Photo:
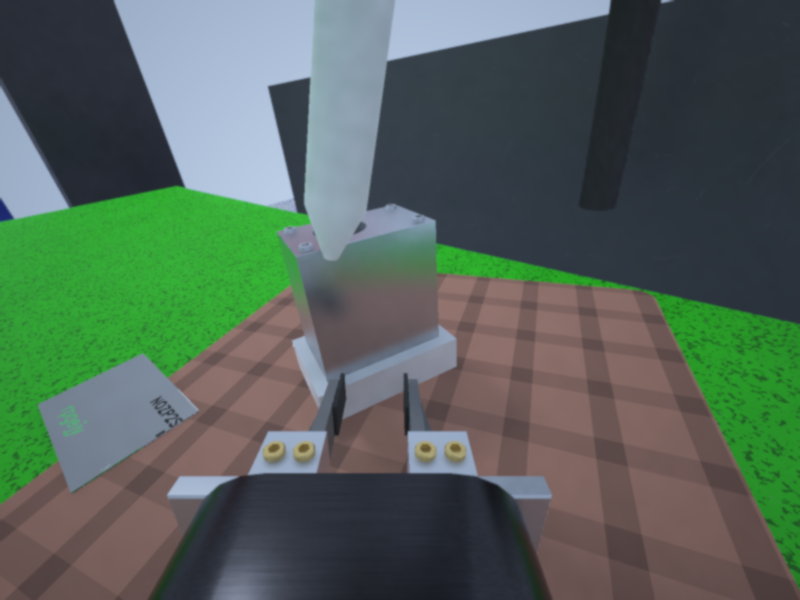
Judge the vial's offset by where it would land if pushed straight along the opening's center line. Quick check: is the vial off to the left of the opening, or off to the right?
It's off to the left.
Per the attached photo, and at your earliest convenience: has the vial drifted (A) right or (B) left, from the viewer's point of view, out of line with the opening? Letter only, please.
B
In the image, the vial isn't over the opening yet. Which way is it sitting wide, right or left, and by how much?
Left, 6 mm
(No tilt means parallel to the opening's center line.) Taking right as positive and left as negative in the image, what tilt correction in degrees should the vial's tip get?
15°
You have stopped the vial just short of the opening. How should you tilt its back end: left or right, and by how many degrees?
Left, 15°
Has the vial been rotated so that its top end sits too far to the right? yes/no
yes
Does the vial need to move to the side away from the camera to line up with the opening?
Yes
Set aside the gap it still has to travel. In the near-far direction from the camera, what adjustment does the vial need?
Move it farther from the camera.
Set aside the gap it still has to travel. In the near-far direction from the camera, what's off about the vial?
It's too near the camera.
